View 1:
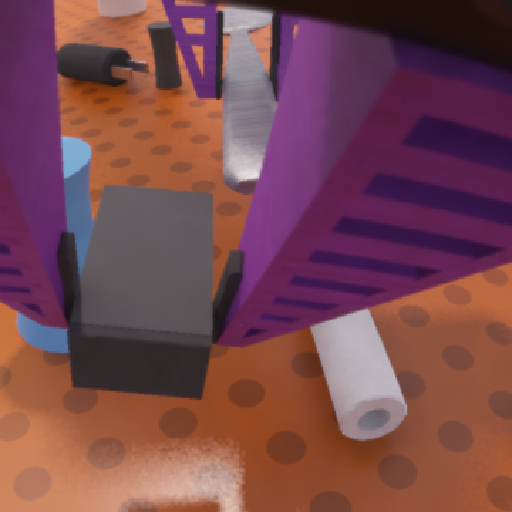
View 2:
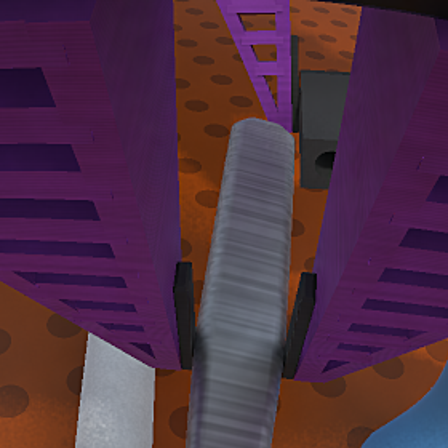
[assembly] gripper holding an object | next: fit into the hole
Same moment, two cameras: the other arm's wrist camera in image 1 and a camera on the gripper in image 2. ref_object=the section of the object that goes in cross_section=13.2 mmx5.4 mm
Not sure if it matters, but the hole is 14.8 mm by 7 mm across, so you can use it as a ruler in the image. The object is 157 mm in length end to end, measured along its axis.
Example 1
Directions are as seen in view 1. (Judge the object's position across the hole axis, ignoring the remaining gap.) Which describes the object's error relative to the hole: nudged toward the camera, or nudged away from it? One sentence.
It's nudged toward the camera.
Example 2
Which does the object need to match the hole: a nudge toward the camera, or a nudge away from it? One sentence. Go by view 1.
It needs a nudge away from the camera.
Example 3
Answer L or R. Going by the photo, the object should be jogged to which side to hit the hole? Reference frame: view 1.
L
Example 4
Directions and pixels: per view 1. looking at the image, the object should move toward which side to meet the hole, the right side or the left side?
the left side
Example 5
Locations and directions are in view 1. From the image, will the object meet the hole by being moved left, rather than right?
Yes
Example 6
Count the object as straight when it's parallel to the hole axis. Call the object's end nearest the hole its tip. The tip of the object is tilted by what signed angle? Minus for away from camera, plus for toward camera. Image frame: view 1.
+3.8°
